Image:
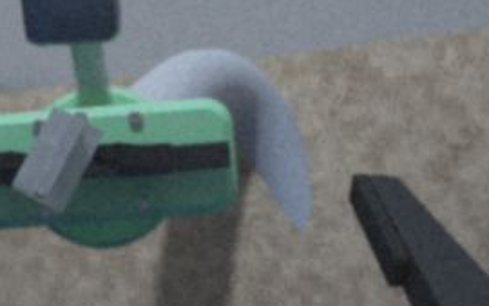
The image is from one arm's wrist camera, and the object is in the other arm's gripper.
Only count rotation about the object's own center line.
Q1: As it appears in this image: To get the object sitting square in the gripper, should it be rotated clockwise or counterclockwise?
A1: counterclockwise
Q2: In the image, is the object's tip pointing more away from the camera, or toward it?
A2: toward
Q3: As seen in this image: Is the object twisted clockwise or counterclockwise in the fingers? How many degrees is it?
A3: clockwise, 32°
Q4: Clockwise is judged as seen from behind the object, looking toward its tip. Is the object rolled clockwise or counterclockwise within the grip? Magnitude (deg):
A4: counterclockwise, 32°
